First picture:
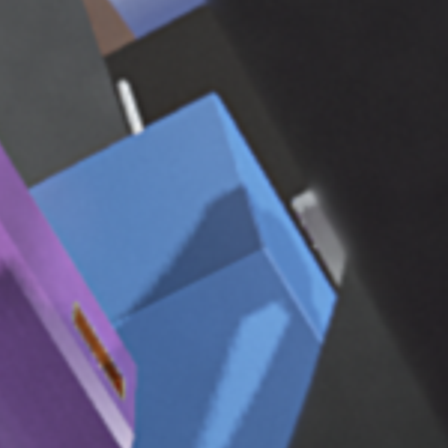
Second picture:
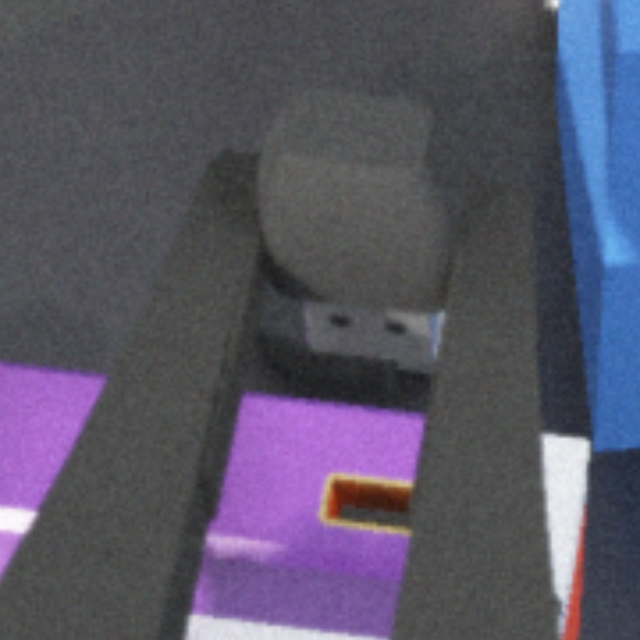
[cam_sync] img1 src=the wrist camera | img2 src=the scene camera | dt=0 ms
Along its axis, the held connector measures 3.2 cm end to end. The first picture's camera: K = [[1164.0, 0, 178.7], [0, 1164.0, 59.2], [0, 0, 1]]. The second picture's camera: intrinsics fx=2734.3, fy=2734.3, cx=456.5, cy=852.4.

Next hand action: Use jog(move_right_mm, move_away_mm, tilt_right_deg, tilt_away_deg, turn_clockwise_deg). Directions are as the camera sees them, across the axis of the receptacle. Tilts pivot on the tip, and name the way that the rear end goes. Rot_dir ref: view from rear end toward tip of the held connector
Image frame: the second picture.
jog(-0.2, 0.1, 0, 0, 0)
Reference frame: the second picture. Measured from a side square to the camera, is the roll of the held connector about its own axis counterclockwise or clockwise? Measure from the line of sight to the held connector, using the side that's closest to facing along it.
Clockwise
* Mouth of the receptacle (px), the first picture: (98, 351)
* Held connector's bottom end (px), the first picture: (315, 244)
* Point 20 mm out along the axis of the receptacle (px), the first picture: (233, 283)
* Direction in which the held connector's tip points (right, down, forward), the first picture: [-0.88, 0.47, 0.11]
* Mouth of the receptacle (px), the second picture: (386, 505)
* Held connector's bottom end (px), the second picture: (374, 338)
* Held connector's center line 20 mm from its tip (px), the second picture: (363, 212)
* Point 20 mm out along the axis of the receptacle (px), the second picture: (378, 404)
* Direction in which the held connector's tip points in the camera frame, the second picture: [0.02, 0.39, 0.92]
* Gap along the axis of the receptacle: 32 mm
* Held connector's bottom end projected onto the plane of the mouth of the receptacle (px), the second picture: (387, 506)
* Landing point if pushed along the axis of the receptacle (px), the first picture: (99, 352)
